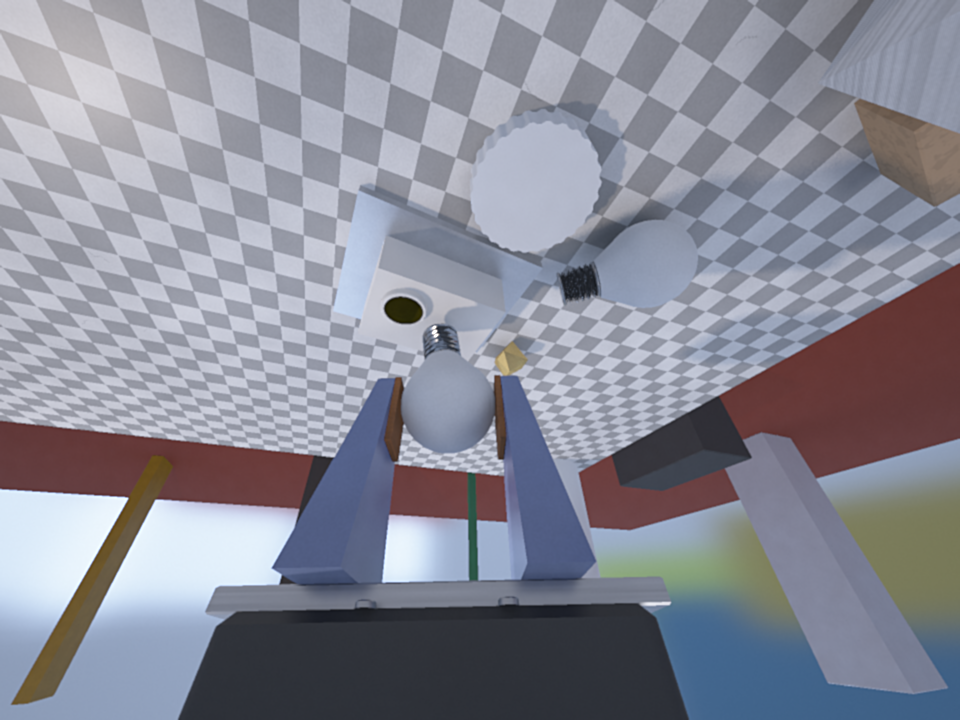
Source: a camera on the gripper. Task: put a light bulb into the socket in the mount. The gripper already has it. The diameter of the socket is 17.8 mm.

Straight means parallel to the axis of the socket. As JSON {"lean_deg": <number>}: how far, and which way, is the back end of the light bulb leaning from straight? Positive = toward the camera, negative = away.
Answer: {"lean_deg": 2.3}
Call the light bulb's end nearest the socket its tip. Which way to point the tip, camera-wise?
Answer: Toward the camera.
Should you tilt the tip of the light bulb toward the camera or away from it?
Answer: toward
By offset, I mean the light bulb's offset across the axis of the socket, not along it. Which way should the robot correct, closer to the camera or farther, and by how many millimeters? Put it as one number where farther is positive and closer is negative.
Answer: -8 mm
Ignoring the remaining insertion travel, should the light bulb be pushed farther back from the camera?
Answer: No.
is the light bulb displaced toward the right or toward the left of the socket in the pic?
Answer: toward the right
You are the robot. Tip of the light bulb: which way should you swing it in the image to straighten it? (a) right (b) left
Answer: a
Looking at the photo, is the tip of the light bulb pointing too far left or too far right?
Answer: It's pointing too far left.
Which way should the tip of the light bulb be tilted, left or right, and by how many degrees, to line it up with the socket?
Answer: Right, 7.0 degrees
